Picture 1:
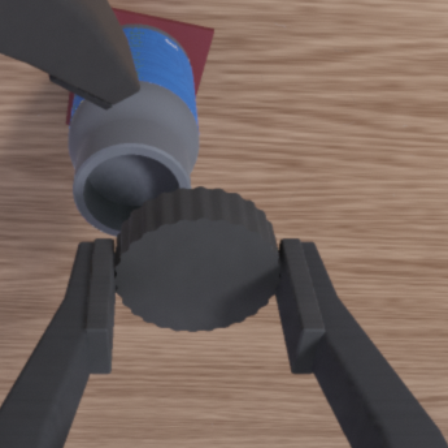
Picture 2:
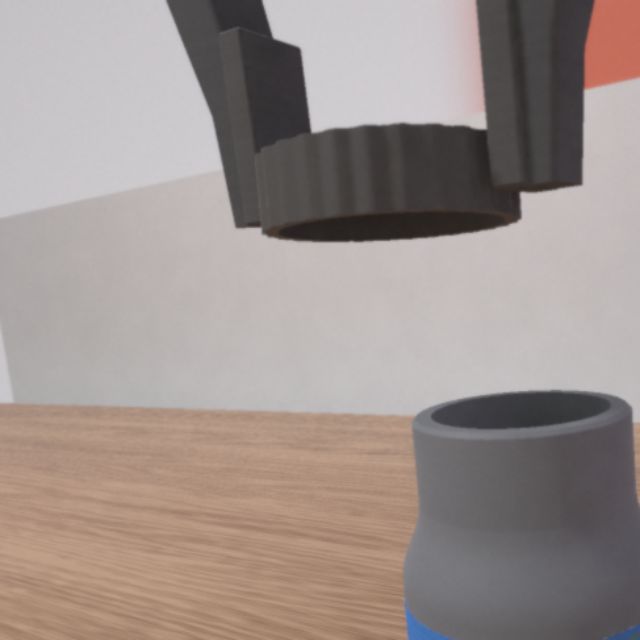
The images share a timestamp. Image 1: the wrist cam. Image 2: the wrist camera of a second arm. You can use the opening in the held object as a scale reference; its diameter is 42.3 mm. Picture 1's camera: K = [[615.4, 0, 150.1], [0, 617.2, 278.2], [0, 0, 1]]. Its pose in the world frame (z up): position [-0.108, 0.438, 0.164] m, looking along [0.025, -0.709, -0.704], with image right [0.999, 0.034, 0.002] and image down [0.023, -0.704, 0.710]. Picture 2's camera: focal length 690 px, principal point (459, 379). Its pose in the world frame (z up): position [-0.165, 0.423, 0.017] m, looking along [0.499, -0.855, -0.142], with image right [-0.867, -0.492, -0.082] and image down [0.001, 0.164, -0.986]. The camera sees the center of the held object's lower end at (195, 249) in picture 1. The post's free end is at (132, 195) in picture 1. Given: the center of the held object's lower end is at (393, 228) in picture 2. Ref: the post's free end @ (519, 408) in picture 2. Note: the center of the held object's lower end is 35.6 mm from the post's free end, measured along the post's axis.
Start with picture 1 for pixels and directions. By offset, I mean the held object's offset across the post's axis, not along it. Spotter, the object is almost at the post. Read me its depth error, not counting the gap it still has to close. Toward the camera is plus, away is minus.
+6.8 mm

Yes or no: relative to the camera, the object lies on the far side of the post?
No

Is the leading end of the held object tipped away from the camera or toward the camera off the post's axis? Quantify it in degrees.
2 degrees toward

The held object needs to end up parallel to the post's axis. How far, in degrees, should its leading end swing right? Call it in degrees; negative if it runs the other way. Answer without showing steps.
0

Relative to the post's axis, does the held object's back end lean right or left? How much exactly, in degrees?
0 degrees
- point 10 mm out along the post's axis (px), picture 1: (131, 214)
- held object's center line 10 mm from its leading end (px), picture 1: (196, 273)
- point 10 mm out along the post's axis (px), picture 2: (516, 356)
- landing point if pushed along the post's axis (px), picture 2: (411, 414)
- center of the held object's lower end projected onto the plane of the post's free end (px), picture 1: (189, 178)

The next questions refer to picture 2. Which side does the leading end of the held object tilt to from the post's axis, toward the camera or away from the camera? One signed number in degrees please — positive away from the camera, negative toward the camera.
-2

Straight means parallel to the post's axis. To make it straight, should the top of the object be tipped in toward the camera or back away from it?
It should be tipped 2 degrees in toward the camera.

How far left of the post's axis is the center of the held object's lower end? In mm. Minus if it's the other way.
20.9

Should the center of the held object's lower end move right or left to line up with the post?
right

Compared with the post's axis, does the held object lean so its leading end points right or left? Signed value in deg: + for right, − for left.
-1

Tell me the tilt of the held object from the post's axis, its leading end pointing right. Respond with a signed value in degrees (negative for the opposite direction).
-1

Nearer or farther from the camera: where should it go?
nearer
